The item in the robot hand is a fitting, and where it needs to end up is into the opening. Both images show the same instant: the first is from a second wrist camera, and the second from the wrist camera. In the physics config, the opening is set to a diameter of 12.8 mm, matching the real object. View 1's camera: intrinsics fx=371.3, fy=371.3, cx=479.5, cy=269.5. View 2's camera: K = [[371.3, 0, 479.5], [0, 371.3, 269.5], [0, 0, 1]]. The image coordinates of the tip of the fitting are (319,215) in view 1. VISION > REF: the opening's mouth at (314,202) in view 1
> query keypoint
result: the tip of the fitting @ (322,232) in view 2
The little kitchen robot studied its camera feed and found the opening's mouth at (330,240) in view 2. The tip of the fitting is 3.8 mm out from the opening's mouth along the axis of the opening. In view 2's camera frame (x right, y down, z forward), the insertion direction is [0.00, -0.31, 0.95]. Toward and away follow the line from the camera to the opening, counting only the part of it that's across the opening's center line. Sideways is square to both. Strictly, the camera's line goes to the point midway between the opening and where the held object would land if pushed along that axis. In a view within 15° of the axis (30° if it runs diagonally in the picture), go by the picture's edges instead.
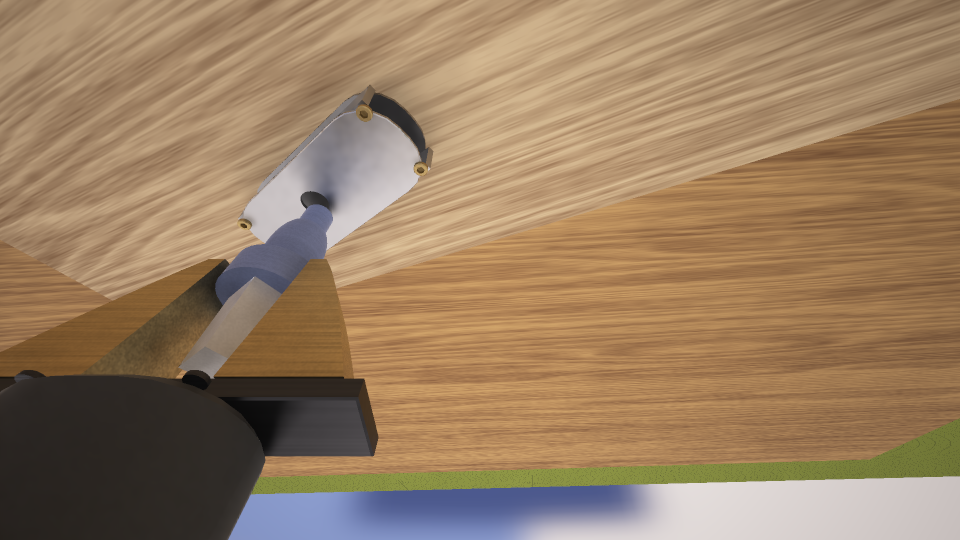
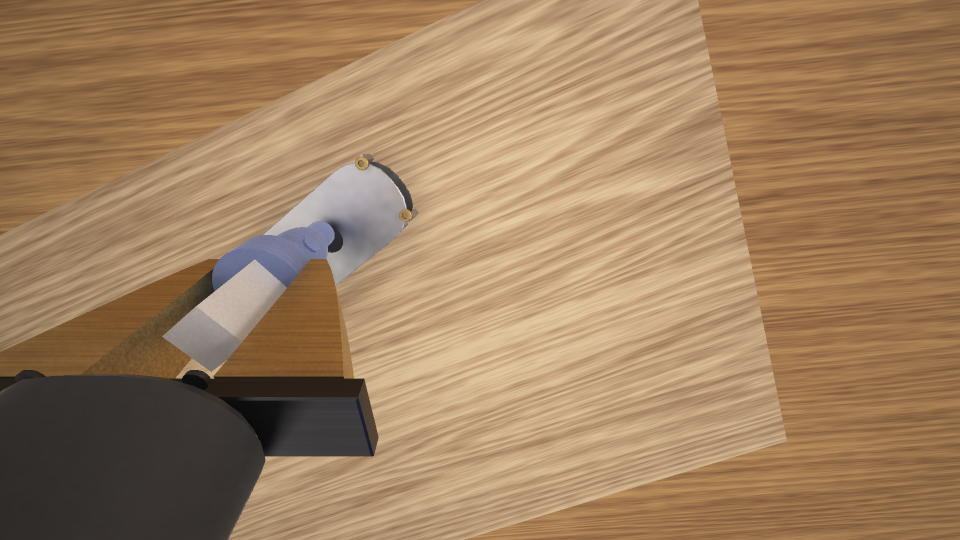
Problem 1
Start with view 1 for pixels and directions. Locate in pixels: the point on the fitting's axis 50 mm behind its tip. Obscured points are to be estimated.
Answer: (272,287)
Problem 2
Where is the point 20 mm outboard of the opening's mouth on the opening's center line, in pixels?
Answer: (300,231)
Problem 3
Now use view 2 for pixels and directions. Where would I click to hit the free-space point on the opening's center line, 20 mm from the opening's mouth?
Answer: (312,250)
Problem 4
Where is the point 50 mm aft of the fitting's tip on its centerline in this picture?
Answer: (269,280)
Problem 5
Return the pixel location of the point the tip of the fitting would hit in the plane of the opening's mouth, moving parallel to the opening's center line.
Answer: (325,231)
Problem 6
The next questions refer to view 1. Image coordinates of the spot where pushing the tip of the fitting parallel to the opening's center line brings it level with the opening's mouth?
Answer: (322,210)
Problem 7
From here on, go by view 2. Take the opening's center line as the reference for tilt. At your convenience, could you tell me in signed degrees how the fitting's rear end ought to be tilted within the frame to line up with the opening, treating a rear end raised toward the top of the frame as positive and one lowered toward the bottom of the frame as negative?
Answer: +7°
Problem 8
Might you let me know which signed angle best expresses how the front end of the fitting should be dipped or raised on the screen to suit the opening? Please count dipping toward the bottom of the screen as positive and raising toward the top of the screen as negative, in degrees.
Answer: +7°
